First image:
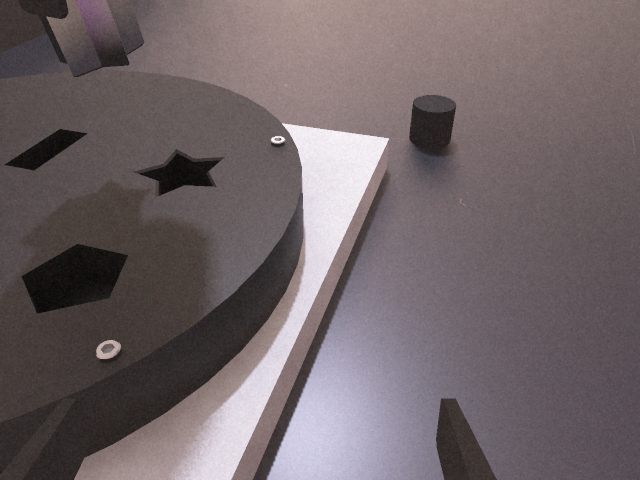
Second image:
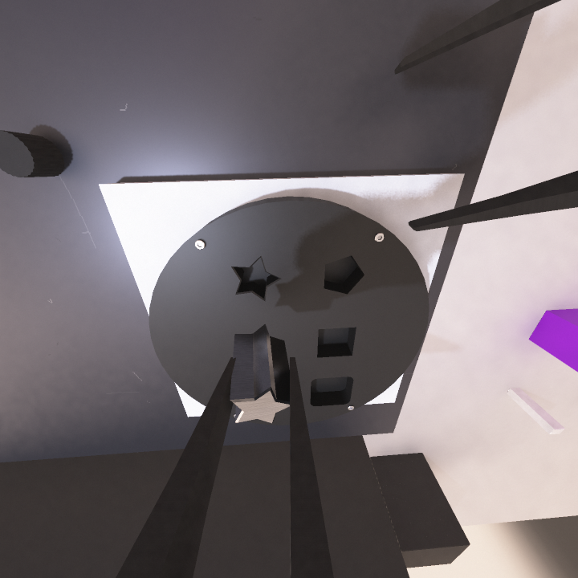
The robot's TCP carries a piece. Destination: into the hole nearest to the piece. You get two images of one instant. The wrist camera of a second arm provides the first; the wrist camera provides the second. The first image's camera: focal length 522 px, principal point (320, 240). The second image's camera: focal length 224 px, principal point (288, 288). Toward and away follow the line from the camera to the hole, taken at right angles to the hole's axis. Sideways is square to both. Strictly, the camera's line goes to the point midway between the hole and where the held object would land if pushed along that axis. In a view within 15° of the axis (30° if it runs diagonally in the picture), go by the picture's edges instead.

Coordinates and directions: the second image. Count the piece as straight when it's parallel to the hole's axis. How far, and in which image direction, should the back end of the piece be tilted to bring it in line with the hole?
6° to the left

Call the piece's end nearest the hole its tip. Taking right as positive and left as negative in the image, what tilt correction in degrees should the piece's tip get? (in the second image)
6°

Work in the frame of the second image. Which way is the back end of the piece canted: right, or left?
It's canted right.

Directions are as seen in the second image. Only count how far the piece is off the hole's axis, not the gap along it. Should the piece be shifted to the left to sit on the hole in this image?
Yes

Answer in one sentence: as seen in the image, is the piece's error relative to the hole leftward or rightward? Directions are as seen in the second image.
Its error is rightward.

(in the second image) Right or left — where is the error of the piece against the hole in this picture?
Right

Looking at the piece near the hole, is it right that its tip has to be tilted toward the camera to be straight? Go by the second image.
No

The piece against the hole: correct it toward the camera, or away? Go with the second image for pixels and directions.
toward the camera
